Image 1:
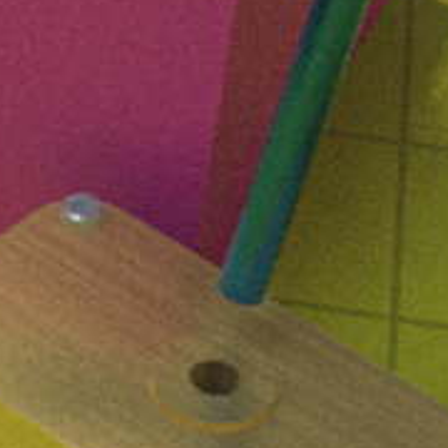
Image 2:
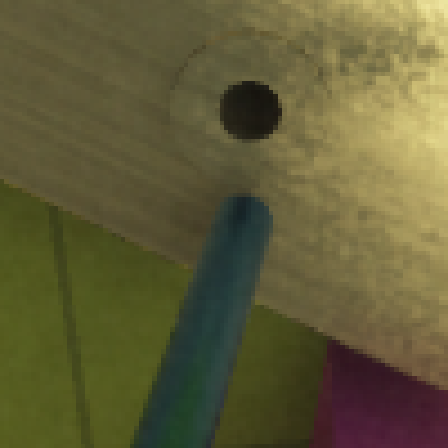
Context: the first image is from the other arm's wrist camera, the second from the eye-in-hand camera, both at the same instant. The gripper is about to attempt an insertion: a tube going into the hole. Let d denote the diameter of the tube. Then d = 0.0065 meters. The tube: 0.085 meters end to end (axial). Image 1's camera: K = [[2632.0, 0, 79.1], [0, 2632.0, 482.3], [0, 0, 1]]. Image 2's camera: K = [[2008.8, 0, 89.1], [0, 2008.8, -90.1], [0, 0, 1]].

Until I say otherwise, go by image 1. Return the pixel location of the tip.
(241, 290)
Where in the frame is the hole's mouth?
(215, 377)
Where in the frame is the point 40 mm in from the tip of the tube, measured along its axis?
(328, 38)
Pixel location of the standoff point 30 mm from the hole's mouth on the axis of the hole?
(247, 203)
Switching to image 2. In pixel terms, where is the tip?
(243, 222)
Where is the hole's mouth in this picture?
(250, 111)
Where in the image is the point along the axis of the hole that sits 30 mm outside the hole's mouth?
(243, 198)
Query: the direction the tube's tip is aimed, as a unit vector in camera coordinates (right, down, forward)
[0.21, -0.27, 0.94]
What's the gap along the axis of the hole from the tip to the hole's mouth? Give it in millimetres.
7.2 mm
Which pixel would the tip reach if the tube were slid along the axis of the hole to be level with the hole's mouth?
(245, 200)
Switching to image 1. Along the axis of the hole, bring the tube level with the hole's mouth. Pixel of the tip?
(234, 330)
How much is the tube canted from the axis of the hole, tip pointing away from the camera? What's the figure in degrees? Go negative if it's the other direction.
-5
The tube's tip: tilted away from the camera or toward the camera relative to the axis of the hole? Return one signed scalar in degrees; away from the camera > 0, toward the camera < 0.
-5
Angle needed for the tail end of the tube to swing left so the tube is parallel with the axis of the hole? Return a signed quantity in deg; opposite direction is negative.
7
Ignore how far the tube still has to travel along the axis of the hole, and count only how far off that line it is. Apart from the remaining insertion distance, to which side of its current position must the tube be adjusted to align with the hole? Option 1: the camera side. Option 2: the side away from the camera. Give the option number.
1
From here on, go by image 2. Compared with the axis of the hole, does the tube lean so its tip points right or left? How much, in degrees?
right, 6°
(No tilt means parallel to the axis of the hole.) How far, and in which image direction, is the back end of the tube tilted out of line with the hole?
6° to the left
